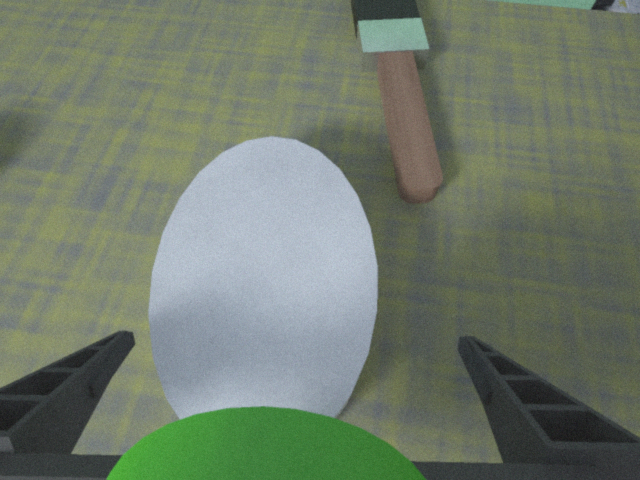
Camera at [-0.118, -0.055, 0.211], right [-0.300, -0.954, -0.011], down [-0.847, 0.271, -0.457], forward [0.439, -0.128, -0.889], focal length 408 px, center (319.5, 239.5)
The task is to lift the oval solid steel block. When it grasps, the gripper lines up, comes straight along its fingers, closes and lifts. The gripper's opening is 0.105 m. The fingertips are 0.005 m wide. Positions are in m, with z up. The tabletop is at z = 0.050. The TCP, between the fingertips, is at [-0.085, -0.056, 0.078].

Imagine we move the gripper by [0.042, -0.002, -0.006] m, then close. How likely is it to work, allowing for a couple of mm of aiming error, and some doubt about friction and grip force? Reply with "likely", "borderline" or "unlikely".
borderline
